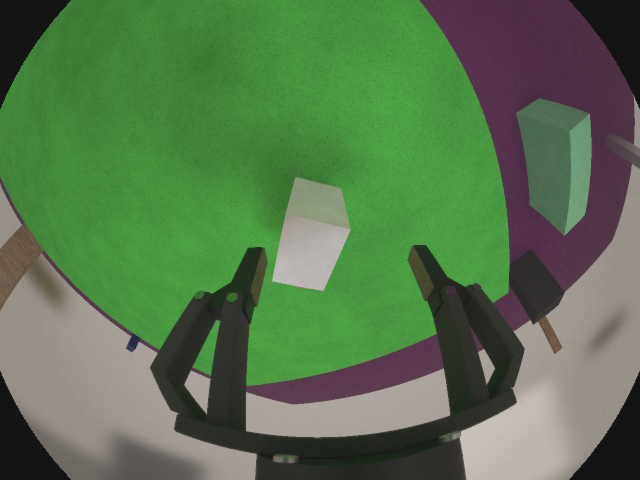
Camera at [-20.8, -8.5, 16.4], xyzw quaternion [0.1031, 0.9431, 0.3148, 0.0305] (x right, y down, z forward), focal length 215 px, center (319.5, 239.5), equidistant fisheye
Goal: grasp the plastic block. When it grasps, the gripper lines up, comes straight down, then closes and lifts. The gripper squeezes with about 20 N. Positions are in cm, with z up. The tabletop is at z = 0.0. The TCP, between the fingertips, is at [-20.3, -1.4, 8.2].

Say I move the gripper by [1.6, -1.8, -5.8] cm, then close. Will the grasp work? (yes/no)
no
